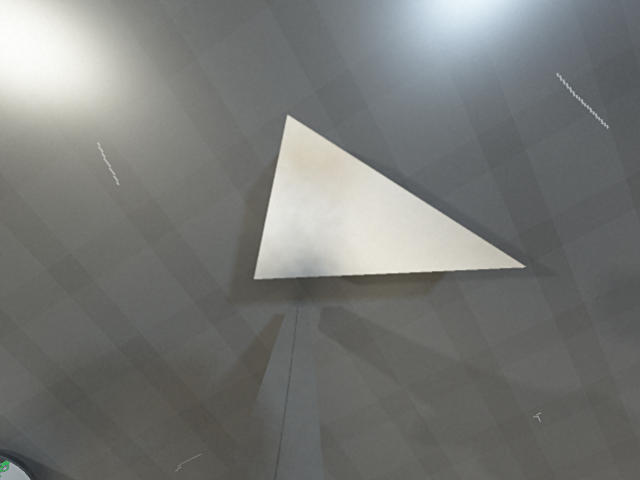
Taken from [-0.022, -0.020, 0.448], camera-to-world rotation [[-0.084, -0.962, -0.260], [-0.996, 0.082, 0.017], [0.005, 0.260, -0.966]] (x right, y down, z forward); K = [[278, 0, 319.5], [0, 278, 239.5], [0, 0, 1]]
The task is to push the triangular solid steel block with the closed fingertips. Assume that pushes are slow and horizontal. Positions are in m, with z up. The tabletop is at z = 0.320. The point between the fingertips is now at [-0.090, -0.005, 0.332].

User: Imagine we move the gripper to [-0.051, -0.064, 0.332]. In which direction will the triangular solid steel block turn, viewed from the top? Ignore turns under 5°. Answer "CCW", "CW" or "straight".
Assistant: CCW

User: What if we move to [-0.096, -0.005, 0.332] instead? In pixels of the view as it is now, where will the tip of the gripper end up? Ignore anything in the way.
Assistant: [299, 328]

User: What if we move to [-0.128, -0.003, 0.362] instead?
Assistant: [298, 443]

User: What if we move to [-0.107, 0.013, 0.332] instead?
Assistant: [266, 351]
